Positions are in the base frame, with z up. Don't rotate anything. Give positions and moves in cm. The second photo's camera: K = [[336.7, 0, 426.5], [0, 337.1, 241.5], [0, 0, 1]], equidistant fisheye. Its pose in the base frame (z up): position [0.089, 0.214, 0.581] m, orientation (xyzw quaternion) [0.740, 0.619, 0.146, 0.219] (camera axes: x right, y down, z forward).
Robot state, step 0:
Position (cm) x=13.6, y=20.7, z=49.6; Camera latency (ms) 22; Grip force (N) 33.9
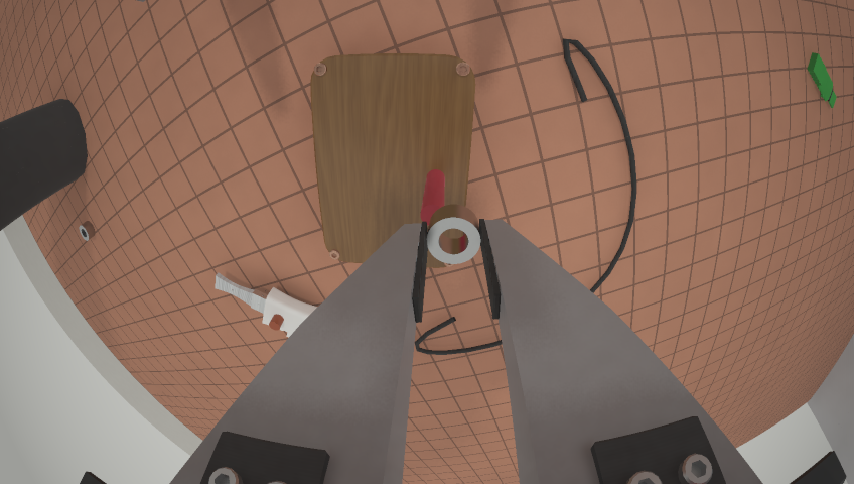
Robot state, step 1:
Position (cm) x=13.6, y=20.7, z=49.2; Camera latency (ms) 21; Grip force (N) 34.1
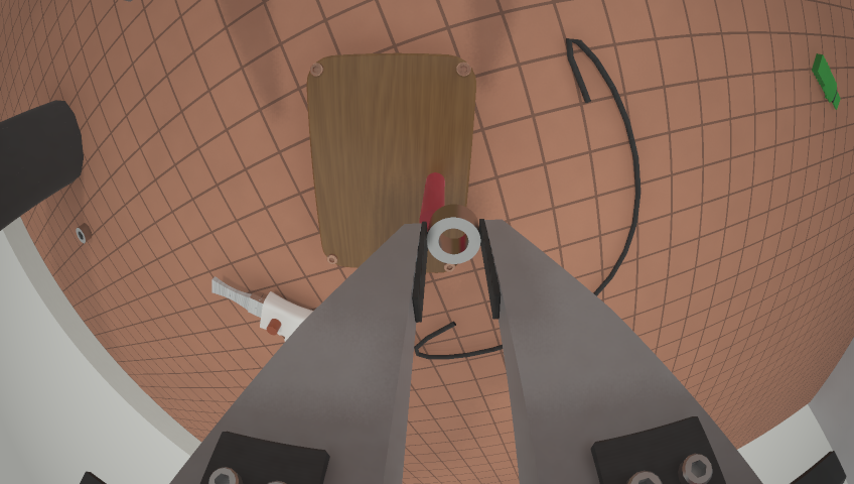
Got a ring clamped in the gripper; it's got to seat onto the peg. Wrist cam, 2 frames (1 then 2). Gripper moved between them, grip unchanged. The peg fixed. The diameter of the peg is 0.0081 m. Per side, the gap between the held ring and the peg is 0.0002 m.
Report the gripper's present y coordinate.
20.7 cm
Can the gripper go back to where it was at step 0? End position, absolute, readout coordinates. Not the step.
x=13.6, y=20.7, z=49.6
